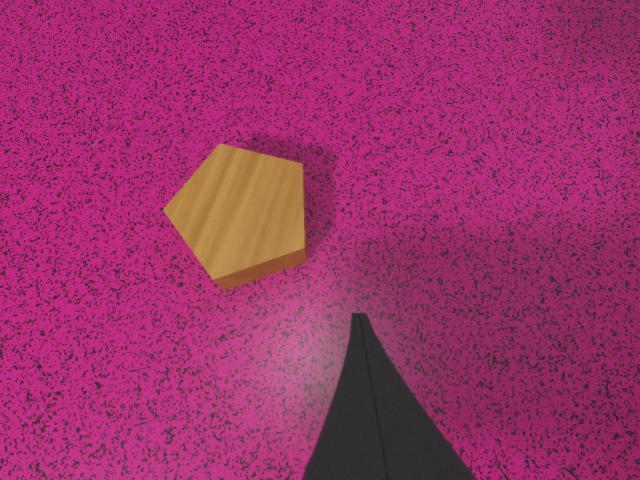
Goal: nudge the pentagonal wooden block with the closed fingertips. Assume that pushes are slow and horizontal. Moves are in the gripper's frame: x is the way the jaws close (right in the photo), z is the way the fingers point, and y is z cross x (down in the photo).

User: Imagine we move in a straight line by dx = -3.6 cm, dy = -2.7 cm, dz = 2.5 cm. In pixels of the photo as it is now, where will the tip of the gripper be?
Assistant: (265, 236)

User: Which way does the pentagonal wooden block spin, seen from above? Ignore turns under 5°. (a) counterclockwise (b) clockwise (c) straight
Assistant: c

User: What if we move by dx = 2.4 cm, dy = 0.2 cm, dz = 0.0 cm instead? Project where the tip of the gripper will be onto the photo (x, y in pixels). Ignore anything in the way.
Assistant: (423, 331)

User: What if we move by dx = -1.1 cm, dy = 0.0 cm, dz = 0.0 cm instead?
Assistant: (329, 327)

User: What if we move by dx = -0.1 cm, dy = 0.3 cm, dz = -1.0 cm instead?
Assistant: (358, 351)

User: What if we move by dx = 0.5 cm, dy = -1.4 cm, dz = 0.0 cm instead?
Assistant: (372, 293)

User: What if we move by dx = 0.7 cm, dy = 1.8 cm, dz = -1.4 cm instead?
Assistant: (379, 391)

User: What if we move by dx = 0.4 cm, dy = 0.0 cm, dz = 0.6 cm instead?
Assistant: (368, 317)
